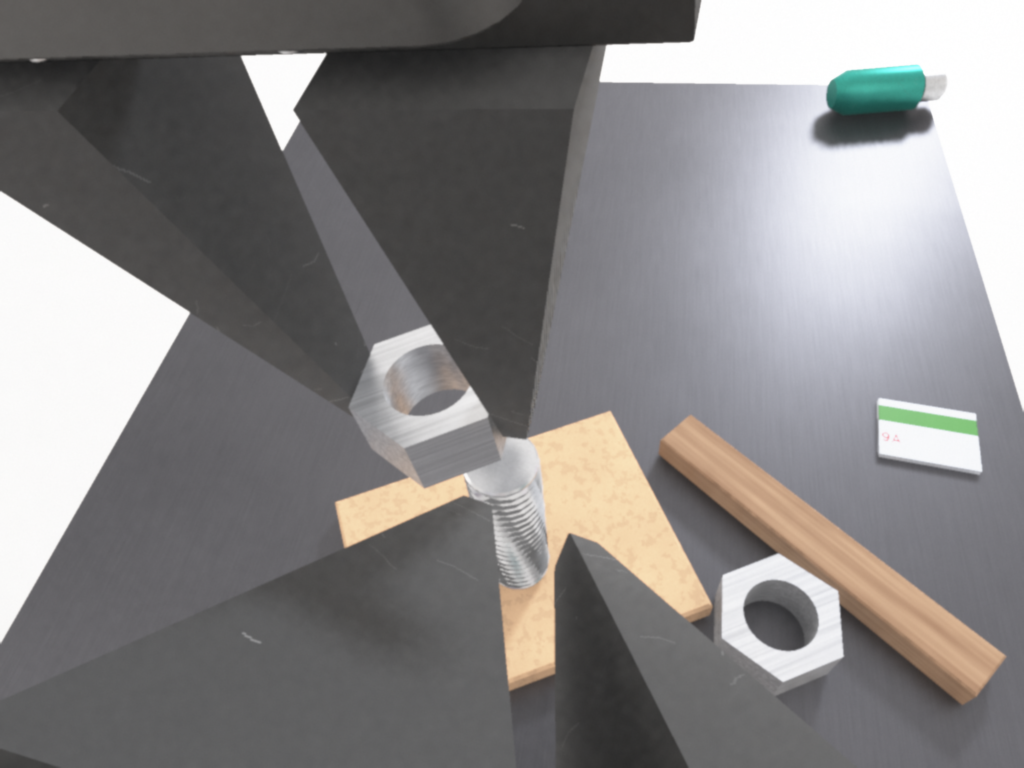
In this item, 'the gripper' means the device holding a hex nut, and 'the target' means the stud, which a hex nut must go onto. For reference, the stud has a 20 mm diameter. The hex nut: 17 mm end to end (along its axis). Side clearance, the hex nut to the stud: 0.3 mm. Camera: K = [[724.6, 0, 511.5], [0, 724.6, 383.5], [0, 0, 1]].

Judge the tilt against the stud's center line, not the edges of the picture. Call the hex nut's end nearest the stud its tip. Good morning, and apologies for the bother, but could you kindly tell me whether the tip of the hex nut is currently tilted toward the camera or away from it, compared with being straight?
Toward

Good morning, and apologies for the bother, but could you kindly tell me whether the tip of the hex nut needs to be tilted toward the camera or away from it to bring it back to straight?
Away

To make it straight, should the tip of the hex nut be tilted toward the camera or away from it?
The tip should be tilted 3° away from the camera.

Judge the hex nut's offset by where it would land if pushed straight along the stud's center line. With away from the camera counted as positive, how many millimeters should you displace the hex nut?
-6.7 mm

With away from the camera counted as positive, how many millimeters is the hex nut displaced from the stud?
6.7 mm

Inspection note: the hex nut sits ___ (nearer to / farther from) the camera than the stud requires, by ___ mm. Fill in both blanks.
Farther from, 6.7 mm

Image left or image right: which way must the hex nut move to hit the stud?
Image right

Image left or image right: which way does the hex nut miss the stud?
Image left

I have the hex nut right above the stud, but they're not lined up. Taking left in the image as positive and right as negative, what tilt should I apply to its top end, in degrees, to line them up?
-4°

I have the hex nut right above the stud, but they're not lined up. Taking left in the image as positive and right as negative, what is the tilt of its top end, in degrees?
4°

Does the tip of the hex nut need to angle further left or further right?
Further left
